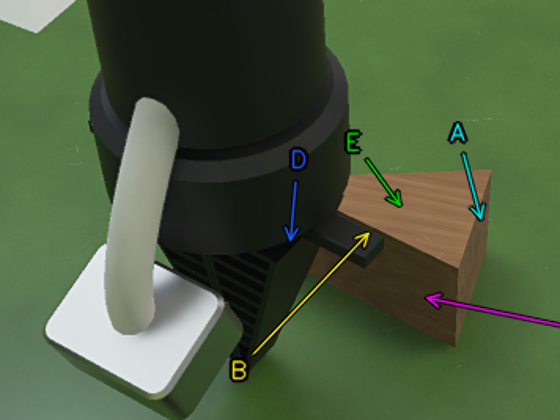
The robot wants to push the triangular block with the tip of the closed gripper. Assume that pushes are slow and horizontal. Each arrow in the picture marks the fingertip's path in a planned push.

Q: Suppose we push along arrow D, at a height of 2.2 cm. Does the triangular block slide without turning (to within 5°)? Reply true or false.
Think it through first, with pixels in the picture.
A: The push goes from [295, 181] to [290, 240].
In the picture, it goes mostly down.
The center of mass is at [406, 245].
The push's line passes left of the center of mass.
Pushing down, left of the center of mass, turns it counterclockwise.
Answer: false
